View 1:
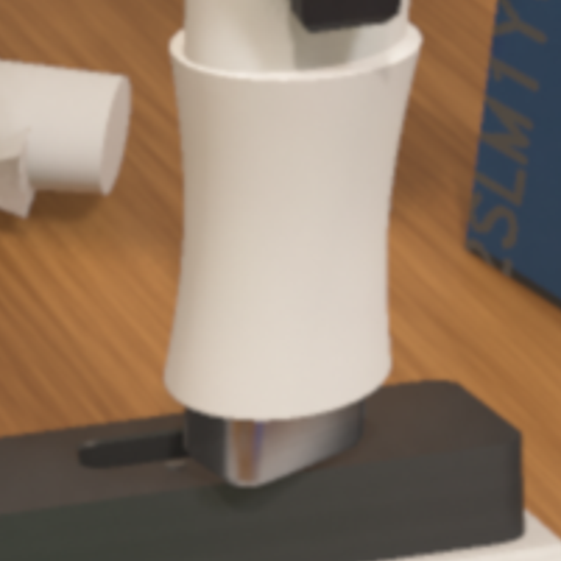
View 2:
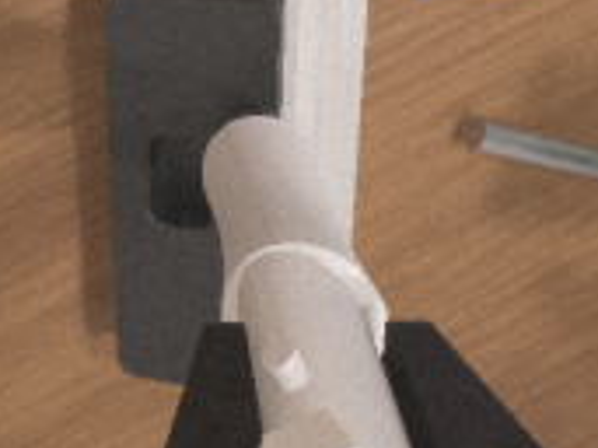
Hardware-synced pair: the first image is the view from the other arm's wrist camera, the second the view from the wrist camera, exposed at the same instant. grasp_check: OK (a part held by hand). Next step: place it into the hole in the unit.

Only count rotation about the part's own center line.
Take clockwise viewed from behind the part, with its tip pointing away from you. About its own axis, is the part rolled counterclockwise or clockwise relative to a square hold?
counterclockwise

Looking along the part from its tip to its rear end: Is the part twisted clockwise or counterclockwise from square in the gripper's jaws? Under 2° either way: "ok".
clockwise
